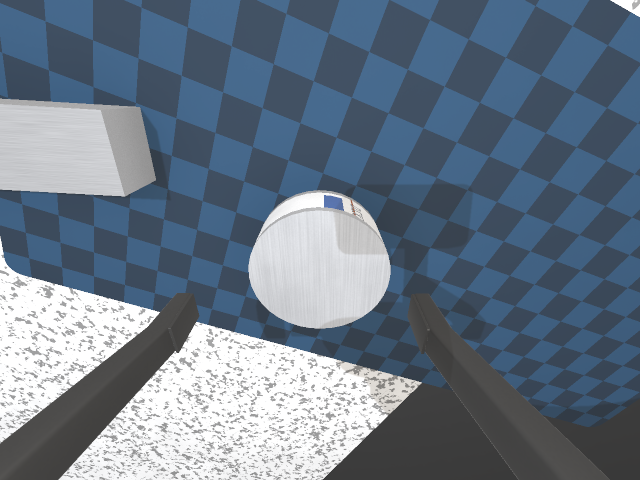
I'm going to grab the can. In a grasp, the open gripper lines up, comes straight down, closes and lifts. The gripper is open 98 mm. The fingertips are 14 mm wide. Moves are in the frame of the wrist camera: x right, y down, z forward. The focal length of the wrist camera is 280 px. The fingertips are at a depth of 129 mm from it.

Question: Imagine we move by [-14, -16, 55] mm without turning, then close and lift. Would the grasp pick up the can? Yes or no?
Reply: No

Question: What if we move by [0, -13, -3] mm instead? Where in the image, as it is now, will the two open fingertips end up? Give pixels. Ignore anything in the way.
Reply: [194, 278] and [411, 278]

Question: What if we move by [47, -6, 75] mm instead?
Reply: [306, 272] and [441, 272]

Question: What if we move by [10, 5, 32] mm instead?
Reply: [238, 299] and [409, 300]

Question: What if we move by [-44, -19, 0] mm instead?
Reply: [102, 264] and [314, 264]

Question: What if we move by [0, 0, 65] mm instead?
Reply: [237, 283] and [379, 283]

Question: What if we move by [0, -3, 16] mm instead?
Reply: [210, 291] and [399, 292]

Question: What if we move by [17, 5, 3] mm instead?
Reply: [235, 314] and [443, 315]

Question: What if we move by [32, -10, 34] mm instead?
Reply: [277, 274] and [445, 274]
